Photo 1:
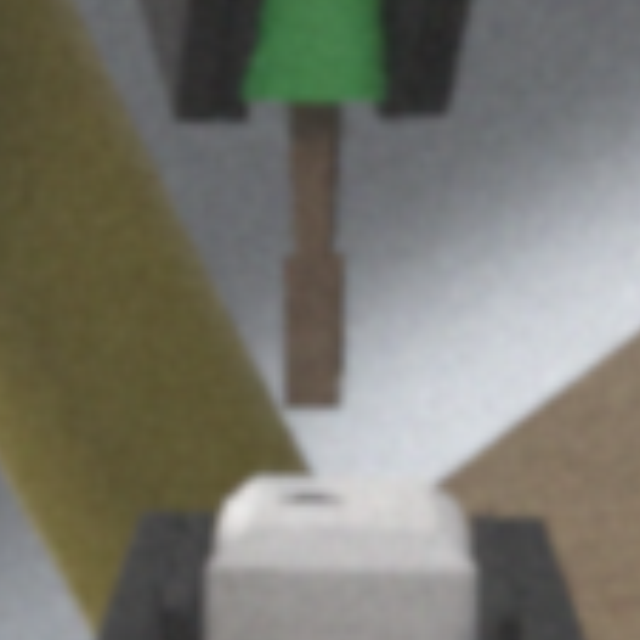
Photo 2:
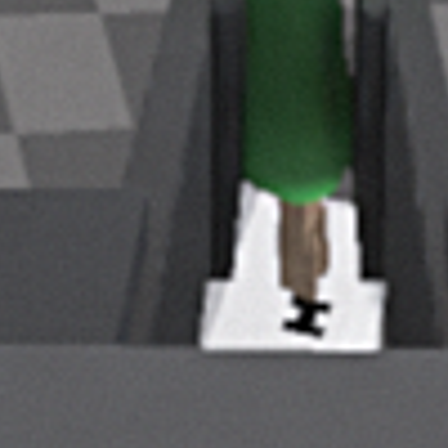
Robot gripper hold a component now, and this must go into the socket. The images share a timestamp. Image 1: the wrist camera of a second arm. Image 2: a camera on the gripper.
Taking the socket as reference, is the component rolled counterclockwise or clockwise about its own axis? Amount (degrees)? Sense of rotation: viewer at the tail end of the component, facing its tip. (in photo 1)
Unclear from this view: somewhere between 13 degrees clockwise and 18 degrees counterclockwise. A closer look or another angle would help.
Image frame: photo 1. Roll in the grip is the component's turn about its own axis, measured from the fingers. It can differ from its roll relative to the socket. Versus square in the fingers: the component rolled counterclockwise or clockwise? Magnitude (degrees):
Can't tell exactly from this view: somewhere between 39 degrees clockwise and 9 degrees clockwise. A closer look or another angle would help.
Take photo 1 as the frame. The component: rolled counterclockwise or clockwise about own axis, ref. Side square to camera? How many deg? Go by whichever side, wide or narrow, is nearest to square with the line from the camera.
Unclear from this view: probably between 19 degrees clockwise and 29 degrees counterclockwise. A closer look or another angle would help.
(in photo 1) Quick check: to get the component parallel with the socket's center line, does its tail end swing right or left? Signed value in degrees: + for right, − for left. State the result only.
0
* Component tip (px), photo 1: [313, 407]
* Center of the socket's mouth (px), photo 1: [310, 497]
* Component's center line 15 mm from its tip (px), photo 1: [314, 187]
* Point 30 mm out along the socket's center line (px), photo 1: [315, 57]
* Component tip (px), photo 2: [304, 279]
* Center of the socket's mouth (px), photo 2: [306, 316]
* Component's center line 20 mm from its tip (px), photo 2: [300, 152]
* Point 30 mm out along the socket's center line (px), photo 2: [299, 127]
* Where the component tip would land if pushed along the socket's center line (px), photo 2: [306, 315]
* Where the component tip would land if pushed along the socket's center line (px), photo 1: [312, 498]
